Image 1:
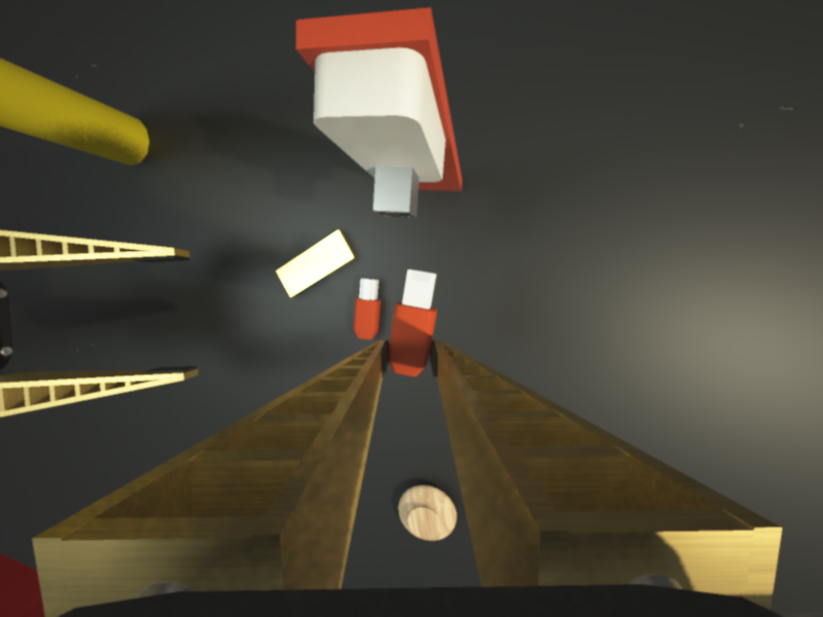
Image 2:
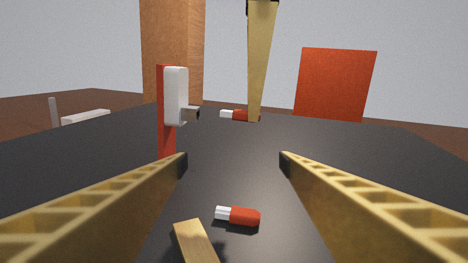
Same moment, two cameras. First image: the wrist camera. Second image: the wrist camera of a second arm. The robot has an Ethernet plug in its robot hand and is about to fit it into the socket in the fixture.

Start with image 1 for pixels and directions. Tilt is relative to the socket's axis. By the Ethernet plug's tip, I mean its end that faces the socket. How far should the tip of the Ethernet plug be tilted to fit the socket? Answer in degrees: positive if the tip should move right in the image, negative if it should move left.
-5°
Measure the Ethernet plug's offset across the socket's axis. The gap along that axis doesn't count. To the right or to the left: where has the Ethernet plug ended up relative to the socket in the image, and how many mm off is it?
To the right, 13.1 mm
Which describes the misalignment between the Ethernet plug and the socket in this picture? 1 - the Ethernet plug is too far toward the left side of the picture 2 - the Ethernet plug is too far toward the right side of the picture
2
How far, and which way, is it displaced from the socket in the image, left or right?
13.1 mm right
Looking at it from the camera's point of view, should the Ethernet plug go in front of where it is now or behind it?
behind
